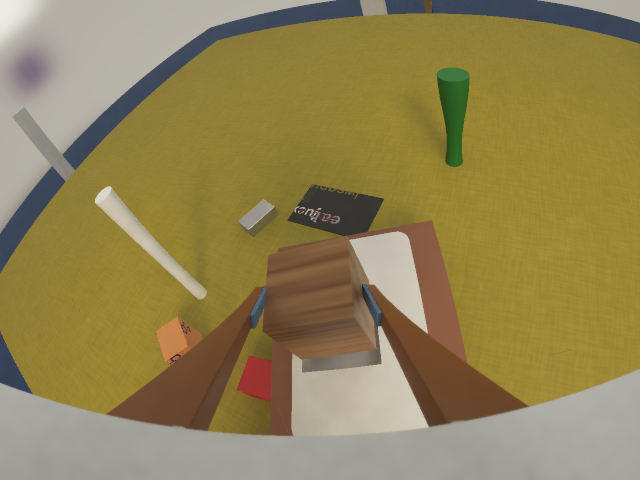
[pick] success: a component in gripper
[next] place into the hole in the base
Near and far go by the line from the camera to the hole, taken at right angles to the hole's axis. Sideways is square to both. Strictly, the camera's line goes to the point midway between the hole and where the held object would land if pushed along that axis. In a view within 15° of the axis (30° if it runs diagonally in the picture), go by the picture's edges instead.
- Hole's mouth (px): [339, 332]
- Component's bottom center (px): [336, 319]
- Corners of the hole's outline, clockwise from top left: [302, 303], [373, 292], [381, 364], [302, 372]
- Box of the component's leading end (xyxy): [301, 280, 376, 359]
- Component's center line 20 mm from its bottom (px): [324, 305]
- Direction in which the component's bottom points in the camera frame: [0.35, 0.57, 0.74]
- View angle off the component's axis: 29.3°
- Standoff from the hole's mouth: 10 mm
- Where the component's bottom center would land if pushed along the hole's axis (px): [340, 326]
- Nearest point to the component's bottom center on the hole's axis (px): [335, 325]

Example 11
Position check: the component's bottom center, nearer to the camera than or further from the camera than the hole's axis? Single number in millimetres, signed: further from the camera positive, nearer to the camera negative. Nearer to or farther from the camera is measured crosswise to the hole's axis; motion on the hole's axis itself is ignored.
3

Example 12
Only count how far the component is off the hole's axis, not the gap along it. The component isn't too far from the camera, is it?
Yes, it is.

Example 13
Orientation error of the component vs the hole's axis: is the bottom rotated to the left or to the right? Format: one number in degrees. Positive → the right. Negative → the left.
4.7

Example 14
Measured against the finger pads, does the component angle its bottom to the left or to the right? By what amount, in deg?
Right, 20.6°

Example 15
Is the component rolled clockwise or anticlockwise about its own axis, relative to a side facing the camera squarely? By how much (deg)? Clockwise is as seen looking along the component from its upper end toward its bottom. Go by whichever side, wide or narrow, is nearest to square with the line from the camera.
Clockwise, 32.6°

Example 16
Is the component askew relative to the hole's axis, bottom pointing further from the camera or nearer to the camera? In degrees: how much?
Nearer, 2.5°

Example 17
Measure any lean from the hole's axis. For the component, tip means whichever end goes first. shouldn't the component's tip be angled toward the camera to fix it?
no
